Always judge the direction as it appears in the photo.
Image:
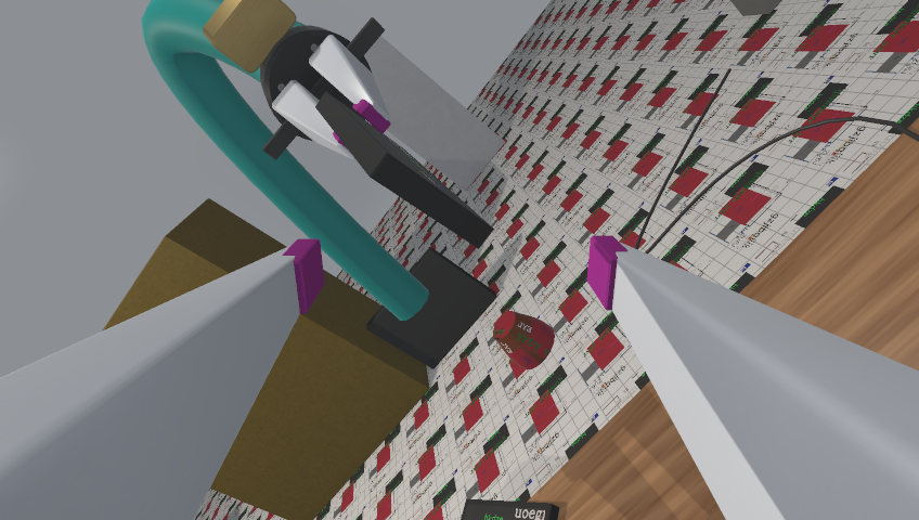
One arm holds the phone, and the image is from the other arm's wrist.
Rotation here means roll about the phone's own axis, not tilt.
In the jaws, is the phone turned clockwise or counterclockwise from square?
counterclockwise

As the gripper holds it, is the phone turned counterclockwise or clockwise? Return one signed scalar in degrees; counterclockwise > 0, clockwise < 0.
+5
